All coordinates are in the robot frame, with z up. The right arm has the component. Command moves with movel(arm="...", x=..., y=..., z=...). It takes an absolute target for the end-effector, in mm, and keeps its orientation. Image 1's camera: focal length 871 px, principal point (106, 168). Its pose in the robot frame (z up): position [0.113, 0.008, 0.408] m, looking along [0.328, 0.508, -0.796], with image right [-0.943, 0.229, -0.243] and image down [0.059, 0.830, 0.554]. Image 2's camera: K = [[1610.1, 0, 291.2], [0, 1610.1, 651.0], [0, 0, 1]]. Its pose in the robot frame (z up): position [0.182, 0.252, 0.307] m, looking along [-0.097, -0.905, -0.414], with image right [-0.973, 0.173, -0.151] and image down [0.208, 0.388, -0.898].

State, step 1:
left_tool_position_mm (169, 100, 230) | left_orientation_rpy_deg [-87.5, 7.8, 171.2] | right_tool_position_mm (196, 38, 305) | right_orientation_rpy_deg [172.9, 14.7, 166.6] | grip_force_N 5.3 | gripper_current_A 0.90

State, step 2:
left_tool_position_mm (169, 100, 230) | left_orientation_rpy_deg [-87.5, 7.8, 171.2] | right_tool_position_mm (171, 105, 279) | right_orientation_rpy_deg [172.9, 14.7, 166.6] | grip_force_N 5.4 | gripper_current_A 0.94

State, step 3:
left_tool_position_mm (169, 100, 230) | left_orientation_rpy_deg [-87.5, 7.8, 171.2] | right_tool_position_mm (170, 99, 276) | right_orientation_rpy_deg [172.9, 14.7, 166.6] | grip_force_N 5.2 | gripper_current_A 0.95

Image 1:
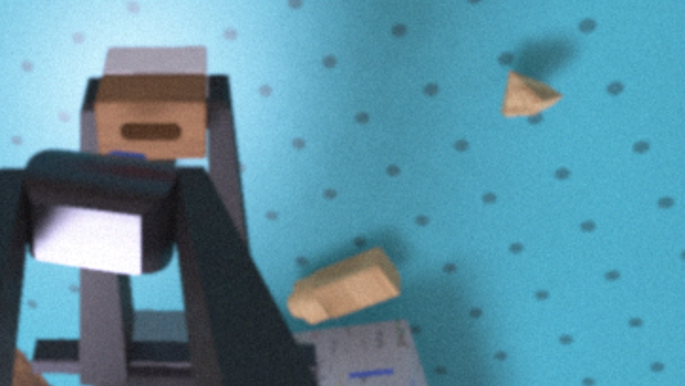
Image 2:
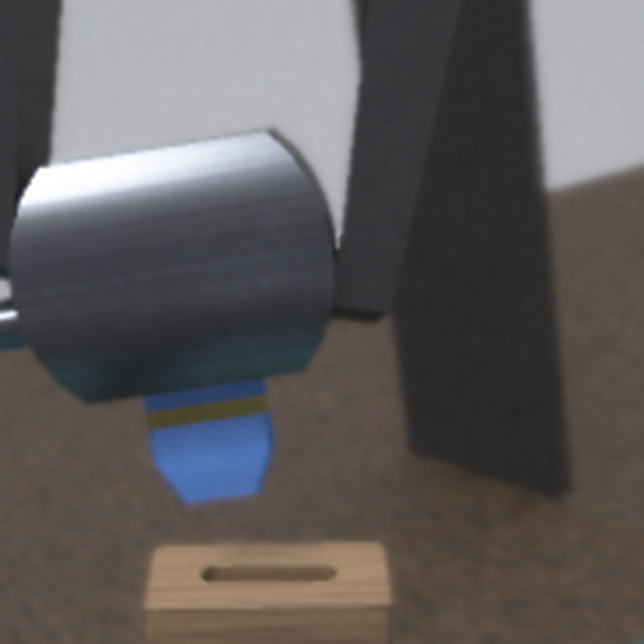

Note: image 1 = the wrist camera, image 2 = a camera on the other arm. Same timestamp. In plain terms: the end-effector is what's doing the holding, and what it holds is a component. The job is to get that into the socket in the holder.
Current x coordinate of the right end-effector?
170 mm

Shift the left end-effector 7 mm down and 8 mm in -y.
movel(arm="left", x=169, y=92, z=223)
